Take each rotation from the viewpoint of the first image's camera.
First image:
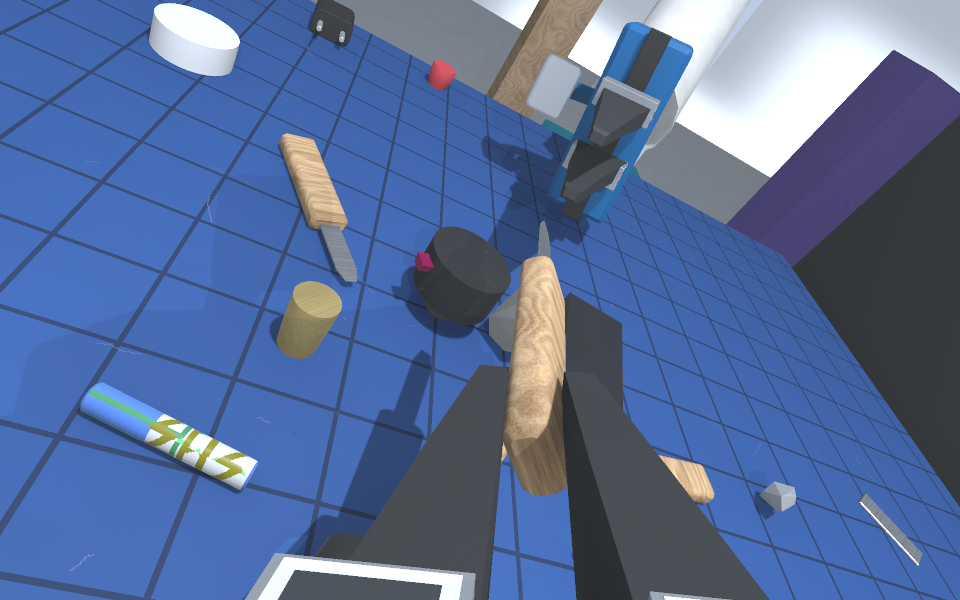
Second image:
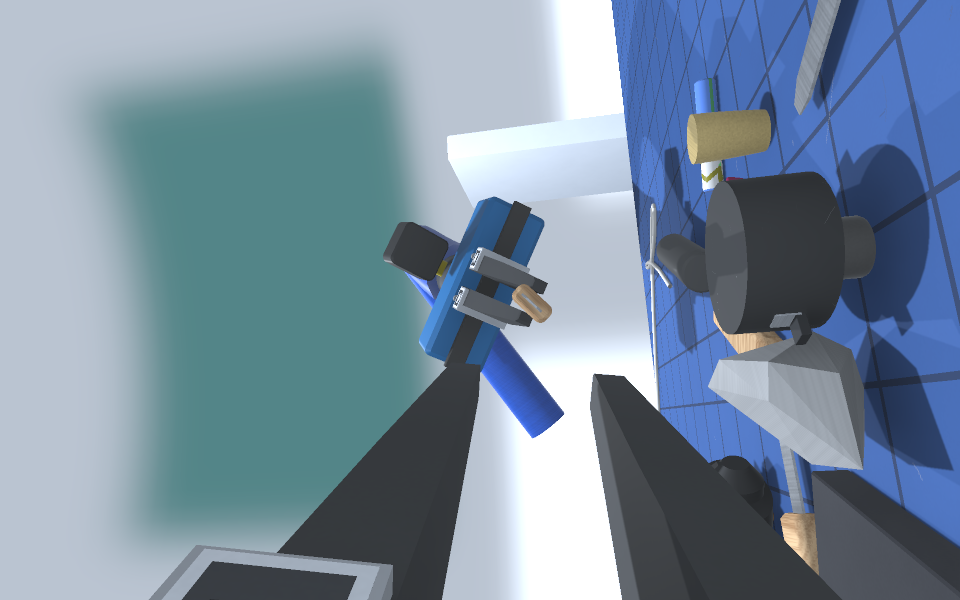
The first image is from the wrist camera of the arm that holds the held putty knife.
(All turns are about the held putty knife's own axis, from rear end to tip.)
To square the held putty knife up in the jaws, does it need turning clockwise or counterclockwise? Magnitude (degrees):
Clockwise, 19 degrees
